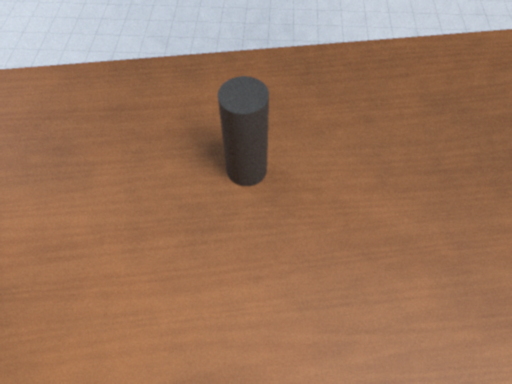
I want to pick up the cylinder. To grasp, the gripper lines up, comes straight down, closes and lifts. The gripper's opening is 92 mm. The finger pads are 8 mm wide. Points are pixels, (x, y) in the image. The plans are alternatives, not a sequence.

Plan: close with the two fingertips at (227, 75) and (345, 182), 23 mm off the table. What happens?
The fingers miss it, and close on air.

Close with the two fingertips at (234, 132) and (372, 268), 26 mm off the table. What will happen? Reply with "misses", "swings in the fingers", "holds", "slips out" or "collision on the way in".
collision on the way in

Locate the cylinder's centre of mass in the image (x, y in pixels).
(245, 136)
